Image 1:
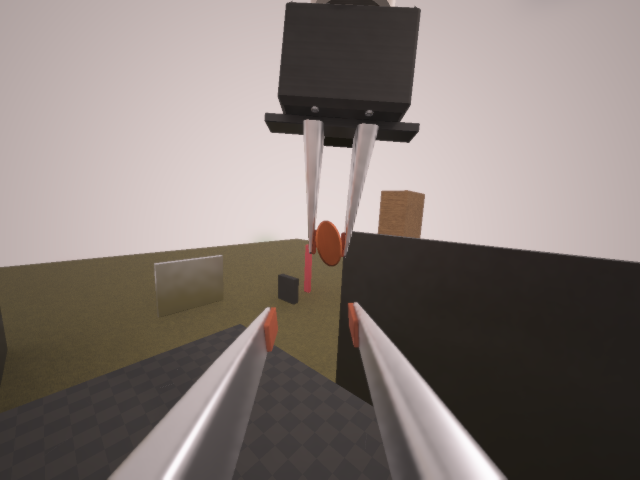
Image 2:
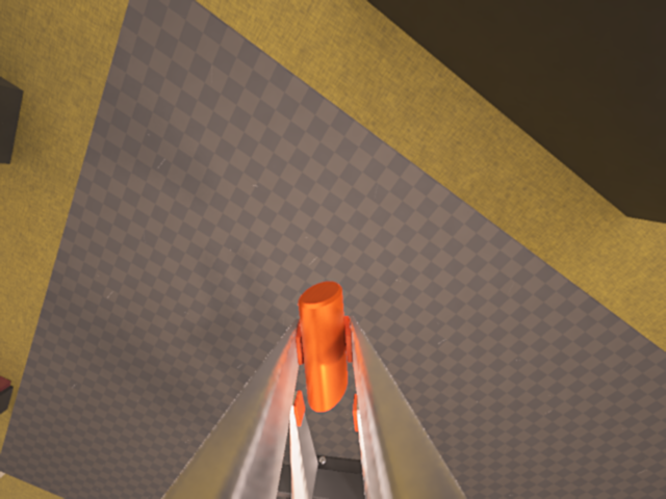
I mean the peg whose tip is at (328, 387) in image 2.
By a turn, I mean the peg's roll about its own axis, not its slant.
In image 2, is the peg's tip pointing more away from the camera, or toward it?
Away
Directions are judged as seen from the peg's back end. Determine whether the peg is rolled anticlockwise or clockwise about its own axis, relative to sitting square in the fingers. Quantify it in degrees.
Clockwise, 16°
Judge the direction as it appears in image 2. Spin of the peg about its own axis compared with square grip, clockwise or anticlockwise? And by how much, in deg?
Clockwise, 16°
